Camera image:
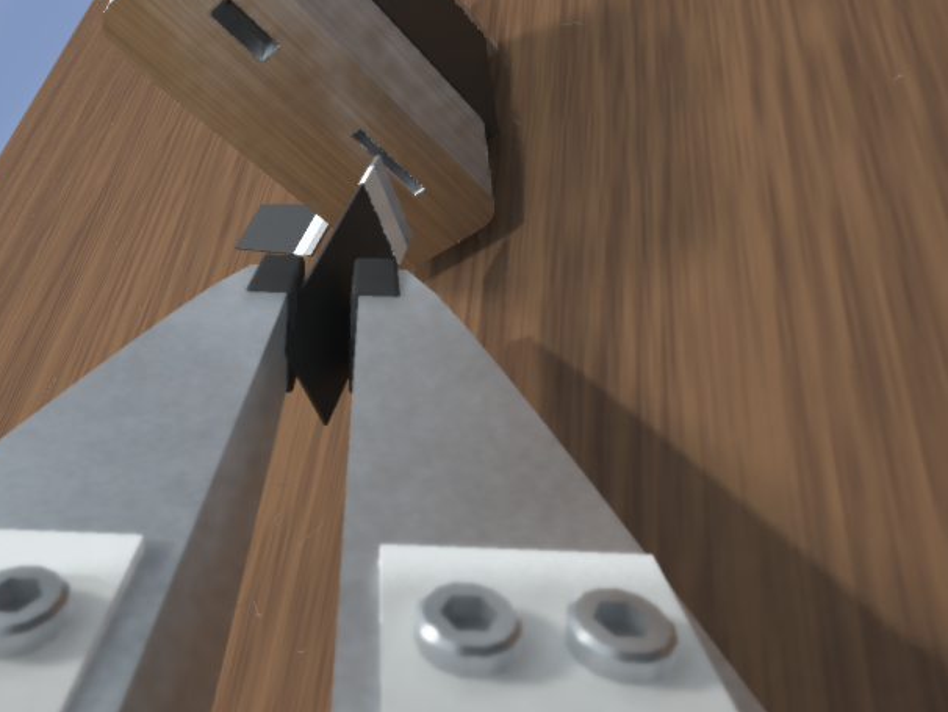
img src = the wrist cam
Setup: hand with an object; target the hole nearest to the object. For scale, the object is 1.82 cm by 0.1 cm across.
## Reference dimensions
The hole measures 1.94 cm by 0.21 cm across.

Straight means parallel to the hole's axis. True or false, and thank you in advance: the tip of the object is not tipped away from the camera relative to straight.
False
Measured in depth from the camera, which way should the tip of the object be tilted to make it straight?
Toward the camera
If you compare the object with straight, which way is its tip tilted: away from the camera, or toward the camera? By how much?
Away from the camera, 8 degrees
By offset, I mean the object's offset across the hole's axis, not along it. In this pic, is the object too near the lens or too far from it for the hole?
Too near
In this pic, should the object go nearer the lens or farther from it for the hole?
Farther
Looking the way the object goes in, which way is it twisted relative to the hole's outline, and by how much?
Clockwise, 19°
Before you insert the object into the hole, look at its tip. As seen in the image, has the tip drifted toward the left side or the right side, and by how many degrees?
The right side, 15 degrees
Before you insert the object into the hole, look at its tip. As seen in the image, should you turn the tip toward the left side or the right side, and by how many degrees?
The left side, 15 degrees
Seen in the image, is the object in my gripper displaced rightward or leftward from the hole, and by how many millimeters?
Rightward, 1.2 mm
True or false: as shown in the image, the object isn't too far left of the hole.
True
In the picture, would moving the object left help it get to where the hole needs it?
Yes
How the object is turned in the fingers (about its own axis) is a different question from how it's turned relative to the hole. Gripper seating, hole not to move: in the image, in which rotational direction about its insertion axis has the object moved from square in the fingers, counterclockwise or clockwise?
Counterclockwise
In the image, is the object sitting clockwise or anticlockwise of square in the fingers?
anticlockwise
